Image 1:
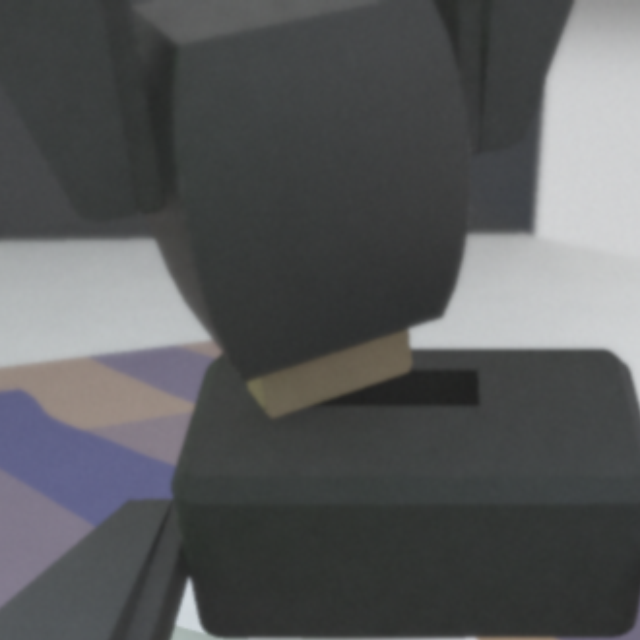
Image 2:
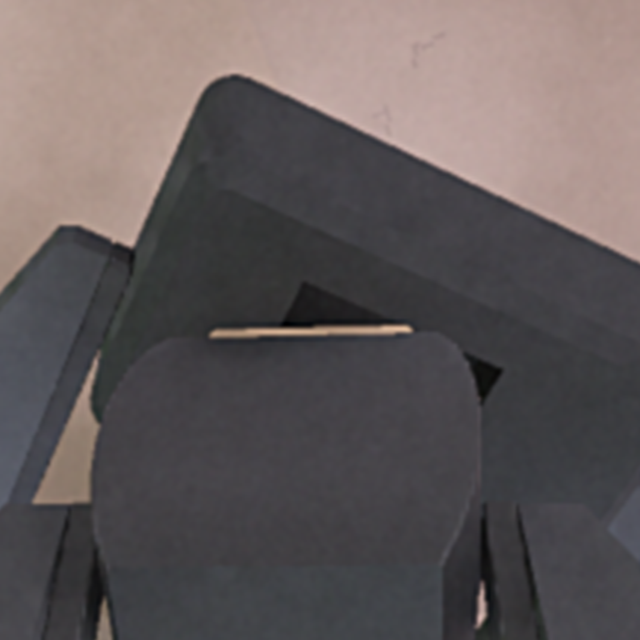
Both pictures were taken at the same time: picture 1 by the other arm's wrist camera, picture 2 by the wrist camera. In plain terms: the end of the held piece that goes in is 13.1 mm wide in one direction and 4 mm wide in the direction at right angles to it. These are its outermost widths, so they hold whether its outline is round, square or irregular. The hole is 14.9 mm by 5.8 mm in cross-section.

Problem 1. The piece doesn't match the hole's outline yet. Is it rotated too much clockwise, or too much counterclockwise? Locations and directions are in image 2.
It's rotated too much counterclockwise.

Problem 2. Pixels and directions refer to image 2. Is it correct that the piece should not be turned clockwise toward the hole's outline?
No

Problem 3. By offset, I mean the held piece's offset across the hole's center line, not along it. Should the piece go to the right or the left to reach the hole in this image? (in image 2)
The right

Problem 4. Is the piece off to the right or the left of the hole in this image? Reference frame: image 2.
The left

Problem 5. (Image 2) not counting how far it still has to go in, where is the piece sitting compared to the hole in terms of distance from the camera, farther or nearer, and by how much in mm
nearer, 1.3 mm

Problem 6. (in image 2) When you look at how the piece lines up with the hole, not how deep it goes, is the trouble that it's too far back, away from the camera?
No

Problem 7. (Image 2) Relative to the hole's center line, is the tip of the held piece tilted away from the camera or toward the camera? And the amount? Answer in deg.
Toward, 1 degree

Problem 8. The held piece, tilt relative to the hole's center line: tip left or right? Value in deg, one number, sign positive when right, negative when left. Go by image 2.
3

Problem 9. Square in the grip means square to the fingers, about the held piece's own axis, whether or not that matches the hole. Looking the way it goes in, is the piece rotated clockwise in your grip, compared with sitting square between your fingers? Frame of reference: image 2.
No

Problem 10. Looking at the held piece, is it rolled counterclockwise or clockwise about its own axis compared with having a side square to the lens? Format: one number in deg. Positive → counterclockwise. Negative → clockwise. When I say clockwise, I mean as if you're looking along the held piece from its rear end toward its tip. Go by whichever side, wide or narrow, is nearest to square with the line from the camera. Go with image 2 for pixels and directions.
9

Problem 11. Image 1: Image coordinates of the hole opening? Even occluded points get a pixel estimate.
(391, 387)

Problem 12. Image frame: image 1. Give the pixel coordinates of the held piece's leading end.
(332, 383)

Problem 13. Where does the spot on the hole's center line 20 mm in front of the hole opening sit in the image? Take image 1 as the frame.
(382, 147)

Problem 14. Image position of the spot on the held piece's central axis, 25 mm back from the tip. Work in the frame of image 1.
(289, 67)

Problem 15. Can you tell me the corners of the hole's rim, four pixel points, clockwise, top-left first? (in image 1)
(306, 369), (478, 369), (480, 405), (300, 405)

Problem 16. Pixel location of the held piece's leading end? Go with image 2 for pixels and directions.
(312, 353)

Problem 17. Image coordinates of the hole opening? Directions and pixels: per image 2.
(385, 361)

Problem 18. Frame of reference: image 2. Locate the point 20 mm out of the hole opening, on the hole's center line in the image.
(396, 534)

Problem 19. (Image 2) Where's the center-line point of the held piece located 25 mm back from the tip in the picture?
(284, 587)

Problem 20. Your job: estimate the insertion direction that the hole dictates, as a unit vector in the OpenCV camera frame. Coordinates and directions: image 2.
[0.00, -0.61, 0.79]

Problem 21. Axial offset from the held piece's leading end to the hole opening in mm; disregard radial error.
1.0 mm

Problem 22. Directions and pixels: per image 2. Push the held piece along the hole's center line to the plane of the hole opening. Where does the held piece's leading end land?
(312, 346)

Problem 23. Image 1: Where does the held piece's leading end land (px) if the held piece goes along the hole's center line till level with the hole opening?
(332, 394)
